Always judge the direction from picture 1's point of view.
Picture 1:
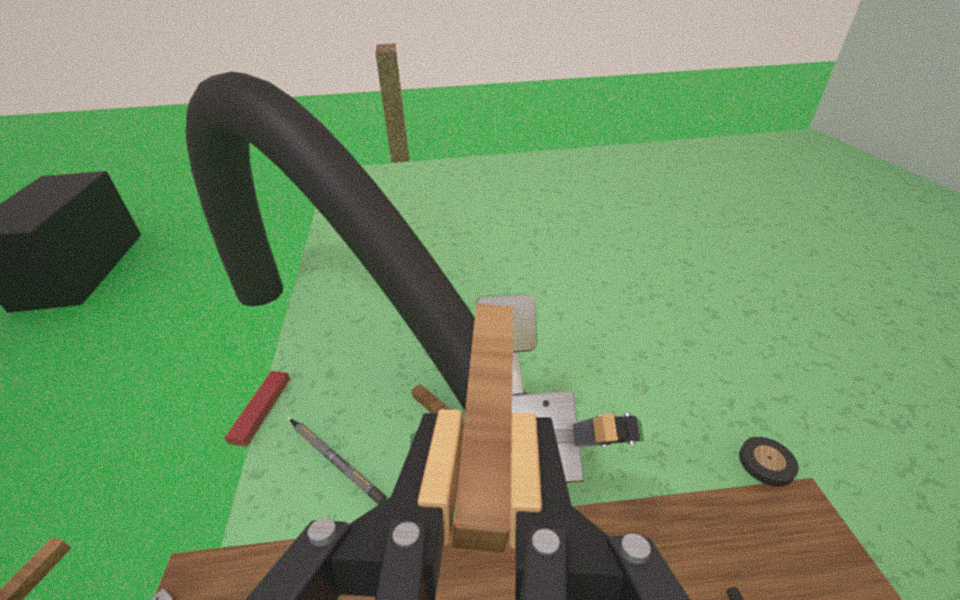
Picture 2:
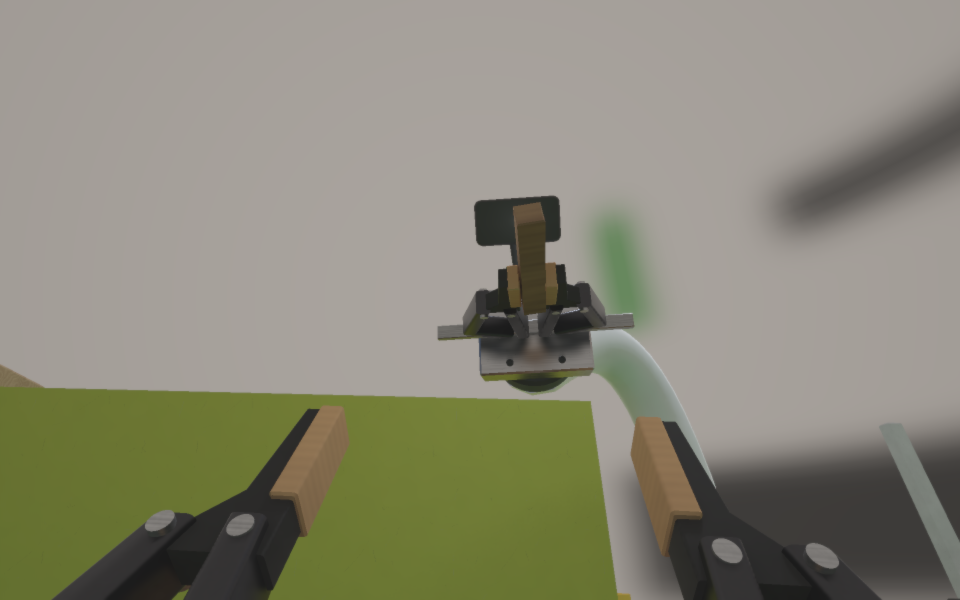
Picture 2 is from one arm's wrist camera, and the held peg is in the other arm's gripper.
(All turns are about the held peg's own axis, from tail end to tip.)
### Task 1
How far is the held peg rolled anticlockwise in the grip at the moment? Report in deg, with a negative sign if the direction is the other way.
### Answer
-5.8
